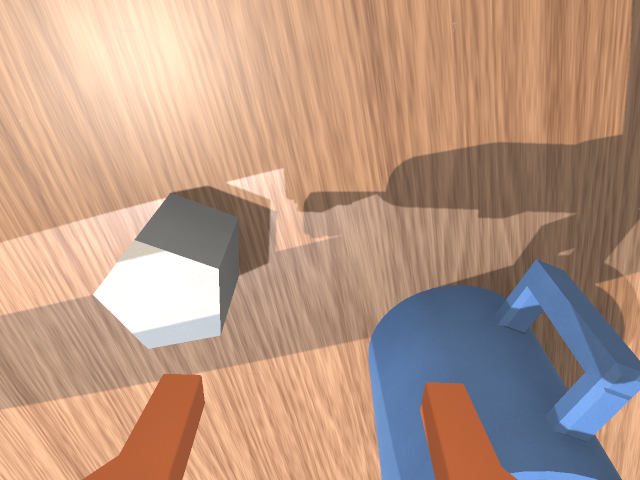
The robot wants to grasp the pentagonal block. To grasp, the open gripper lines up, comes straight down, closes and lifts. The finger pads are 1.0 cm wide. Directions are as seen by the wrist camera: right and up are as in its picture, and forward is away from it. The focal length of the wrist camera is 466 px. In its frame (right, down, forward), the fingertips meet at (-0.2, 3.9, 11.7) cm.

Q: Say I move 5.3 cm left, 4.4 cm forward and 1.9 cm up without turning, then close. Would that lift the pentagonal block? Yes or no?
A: Yes

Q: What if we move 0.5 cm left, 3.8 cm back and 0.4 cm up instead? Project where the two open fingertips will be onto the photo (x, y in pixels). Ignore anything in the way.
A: (115, 436) and (439, 447)

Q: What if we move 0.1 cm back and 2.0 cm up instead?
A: (202, 309) and (423, 317)

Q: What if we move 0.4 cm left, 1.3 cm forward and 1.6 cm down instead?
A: (202, 431) and (398, 438)

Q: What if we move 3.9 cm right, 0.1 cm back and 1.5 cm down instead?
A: (359, 452) and (580, 460)

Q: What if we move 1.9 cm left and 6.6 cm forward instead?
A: (196, 336) and (336, 341)

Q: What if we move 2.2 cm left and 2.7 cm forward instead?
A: (152, 362) and (331, 368)

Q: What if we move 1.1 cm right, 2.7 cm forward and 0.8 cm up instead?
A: (259, 336) and (438, 342)
